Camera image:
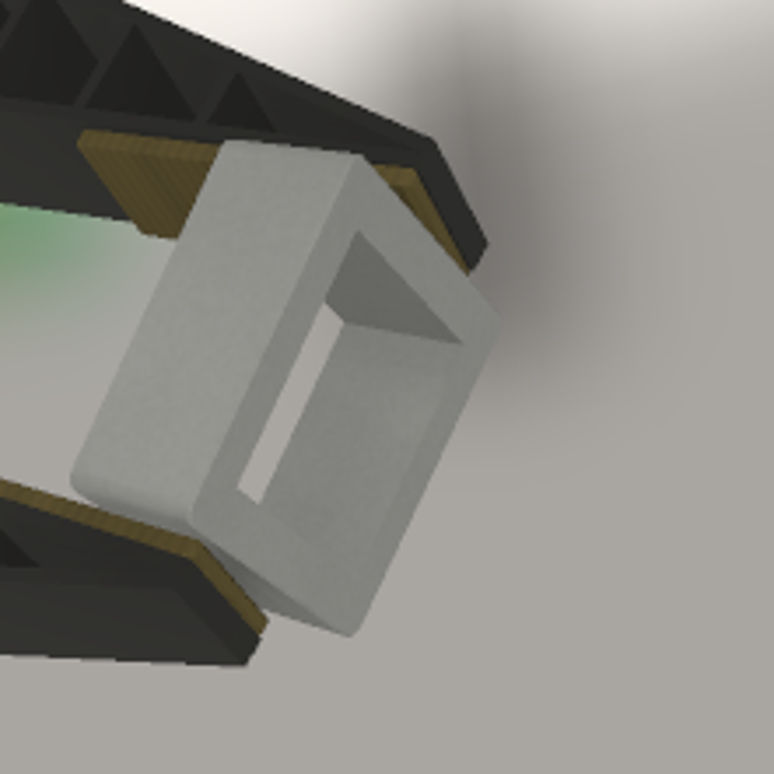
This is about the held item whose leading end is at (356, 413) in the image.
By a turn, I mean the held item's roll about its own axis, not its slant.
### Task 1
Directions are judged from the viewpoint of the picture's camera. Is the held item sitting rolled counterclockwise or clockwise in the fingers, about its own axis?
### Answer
Counterclockwise

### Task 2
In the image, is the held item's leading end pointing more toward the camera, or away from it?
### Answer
Toward
